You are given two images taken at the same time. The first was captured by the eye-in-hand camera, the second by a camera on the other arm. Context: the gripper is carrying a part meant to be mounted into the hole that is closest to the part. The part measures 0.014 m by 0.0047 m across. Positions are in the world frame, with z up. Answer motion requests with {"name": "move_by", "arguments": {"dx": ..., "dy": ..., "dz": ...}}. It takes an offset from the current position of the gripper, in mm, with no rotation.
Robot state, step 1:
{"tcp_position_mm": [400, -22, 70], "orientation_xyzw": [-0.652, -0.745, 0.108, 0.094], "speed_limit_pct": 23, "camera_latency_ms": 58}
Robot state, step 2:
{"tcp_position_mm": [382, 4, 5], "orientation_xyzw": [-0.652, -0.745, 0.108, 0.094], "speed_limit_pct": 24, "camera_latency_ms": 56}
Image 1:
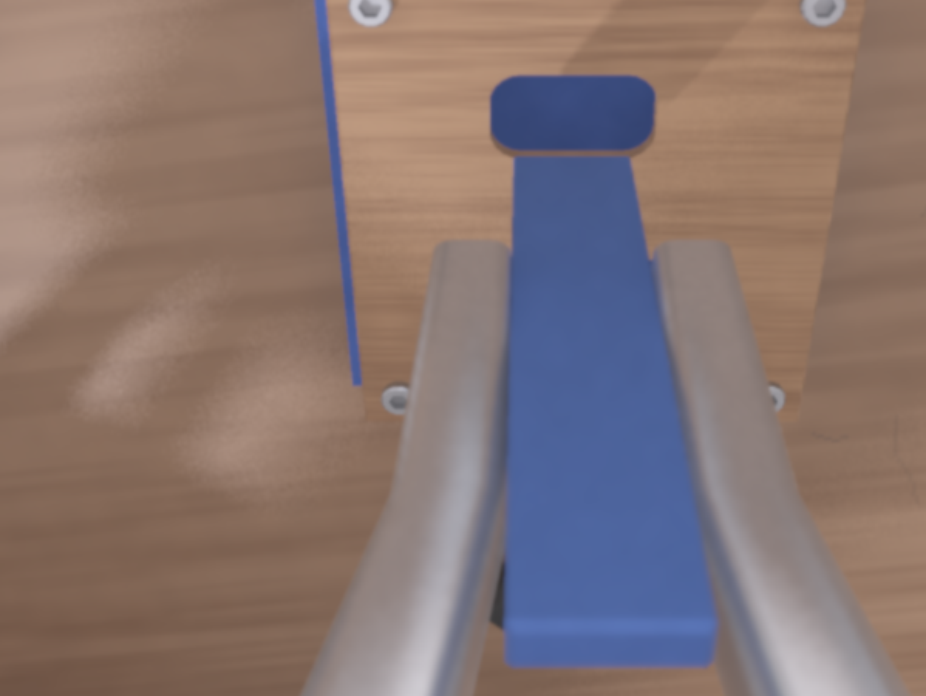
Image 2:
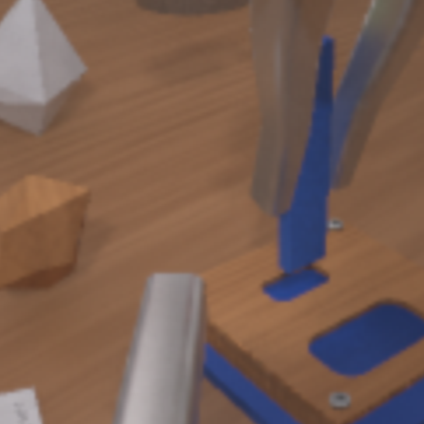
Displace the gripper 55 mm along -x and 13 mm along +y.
{"name": "move_by", "arguments": {"dx": -55, "dy": 13, "dz": 0}}
